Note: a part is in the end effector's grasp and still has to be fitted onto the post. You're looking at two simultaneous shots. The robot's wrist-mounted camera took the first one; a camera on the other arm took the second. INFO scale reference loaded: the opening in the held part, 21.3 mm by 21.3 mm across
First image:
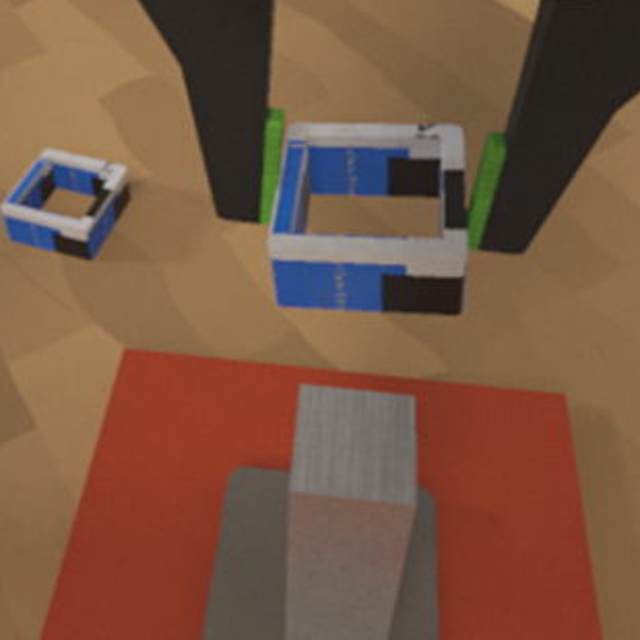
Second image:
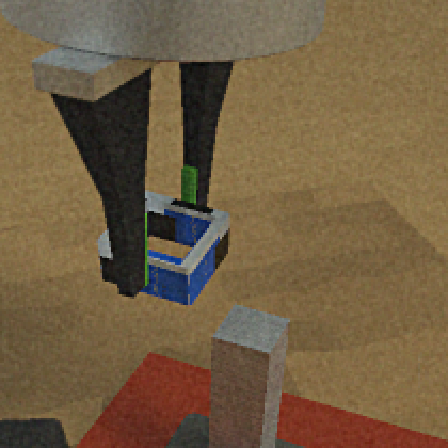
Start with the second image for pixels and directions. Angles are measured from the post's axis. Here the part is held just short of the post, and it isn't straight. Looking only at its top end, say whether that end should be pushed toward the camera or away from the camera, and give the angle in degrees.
Away from the camera, 5°
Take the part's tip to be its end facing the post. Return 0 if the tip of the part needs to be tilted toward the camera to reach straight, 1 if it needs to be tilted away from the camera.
0
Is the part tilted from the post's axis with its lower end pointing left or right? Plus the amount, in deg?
Right, 1°
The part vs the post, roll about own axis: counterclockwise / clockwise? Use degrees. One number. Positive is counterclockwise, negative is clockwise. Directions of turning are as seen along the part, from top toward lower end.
-1
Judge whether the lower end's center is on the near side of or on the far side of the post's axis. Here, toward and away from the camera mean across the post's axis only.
Far side
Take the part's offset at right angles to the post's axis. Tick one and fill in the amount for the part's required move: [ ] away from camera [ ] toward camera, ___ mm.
Toward camera, 11 mm
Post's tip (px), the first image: [354, 441]
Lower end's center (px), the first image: [371, 243]
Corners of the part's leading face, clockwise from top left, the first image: [294, 181], [458, 185], [463, 317], [274, 307]
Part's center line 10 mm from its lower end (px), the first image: [370, 198]
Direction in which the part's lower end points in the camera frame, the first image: [0.11, 0.75, 0.65]
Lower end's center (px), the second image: [166, 265]
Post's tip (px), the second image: [251, 327]
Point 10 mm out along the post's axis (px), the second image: [253, 299]
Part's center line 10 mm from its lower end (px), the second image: [165, 236]
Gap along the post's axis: 13 mm
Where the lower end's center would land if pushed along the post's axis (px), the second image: [167, 302]
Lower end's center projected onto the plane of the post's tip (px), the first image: [365, 297]
